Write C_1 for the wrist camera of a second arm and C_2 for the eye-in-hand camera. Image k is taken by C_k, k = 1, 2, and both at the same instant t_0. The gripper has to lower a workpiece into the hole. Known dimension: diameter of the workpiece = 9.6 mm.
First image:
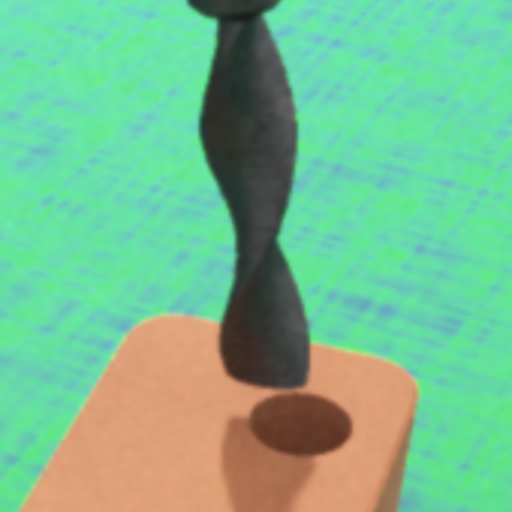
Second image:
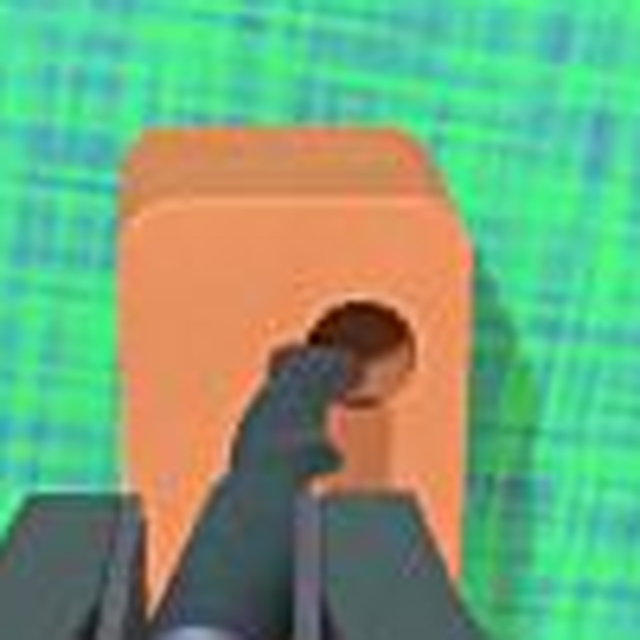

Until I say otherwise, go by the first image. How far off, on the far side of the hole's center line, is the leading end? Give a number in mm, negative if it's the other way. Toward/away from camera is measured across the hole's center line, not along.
+1.3
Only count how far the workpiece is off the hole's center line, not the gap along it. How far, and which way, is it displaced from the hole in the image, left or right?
4.1 mm left
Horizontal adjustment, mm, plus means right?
4.1 mm
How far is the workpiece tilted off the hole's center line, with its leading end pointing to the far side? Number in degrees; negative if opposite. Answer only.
-5
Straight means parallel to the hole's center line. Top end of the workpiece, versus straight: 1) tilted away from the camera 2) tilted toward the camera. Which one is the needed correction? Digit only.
2
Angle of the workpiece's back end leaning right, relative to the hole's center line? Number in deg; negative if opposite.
-9
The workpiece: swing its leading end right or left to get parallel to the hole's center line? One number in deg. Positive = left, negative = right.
+9
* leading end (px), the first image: (266, 377)
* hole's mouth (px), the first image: (300, 423)
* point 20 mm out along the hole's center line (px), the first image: (321, 264)
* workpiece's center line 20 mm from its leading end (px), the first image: (253, 204)
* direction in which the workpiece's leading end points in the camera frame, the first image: [0.17, 0.80, 0.58]
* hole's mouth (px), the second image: (360, 355)
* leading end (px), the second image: (319, 367)
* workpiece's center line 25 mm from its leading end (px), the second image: (287, 454)
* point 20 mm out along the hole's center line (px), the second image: (380, 432)
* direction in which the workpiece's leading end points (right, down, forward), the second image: [0.05, -0.37, 0.93]
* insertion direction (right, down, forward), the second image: [-0.12, -0.43, 0.90]
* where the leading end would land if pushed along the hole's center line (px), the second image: (315, 350)
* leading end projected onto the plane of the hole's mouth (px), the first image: (262, 412)
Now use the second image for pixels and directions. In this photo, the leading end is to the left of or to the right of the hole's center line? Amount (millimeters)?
4.1 mm left
